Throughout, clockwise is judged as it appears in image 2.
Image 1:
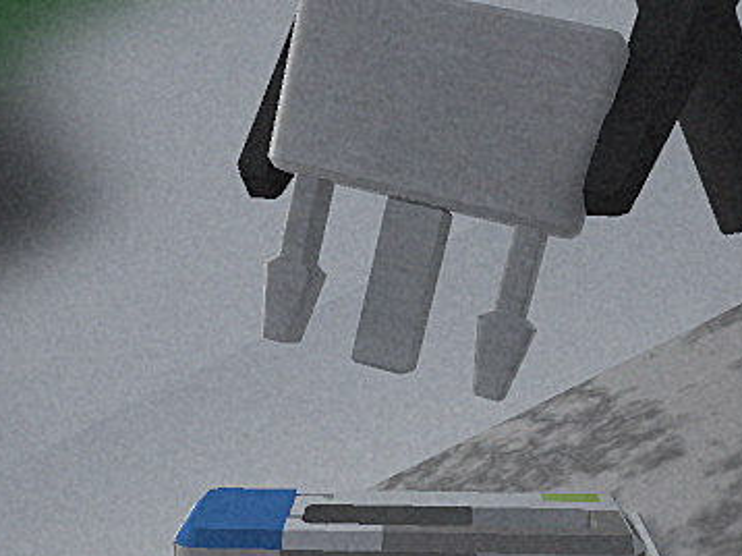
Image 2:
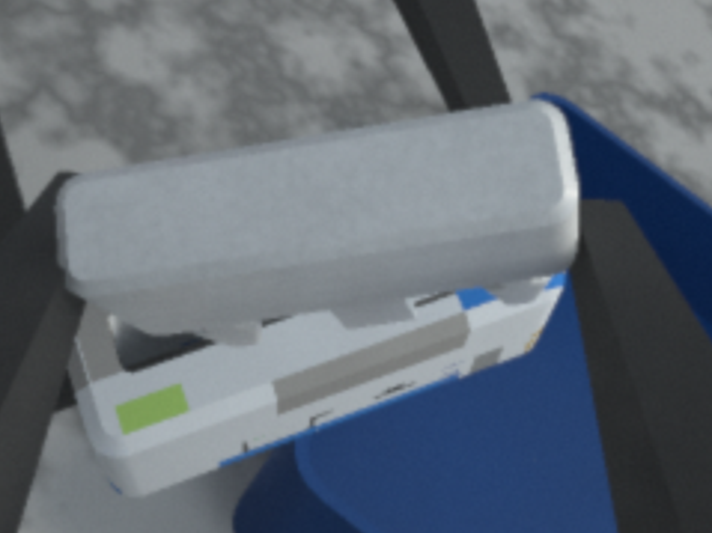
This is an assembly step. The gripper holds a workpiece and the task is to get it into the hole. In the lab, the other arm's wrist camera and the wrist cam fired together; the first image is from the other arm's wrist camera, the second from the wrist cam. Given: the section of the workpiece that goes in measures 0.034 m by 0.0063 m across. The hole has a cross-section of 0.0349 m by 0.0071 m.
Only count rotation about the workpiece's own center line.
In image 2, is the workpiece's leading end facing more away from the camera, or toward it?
Away

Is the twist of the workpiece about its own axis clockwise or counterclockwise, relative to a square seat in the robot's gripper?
Counterclockwise

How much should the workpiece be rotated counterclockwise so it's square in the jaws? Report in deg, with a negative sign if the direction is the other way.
-10
